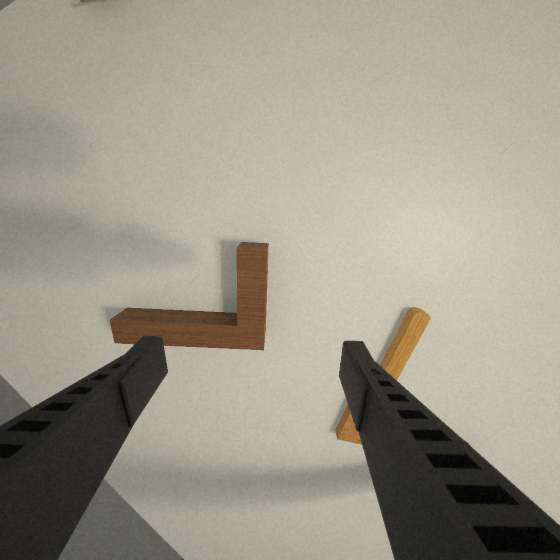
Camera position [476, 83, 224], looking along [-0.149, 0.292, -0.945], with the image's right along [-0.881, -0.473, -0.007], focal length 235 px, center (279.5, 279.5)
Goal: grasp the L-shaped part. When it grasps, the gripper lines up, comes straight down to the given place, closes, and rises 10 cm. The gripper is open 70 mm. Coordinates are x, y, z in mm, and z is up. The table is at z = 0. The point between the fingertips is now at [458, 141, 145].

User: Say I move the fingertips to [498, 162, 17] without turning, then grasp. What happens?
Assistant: A finger hits the L-shaped part on the way in.
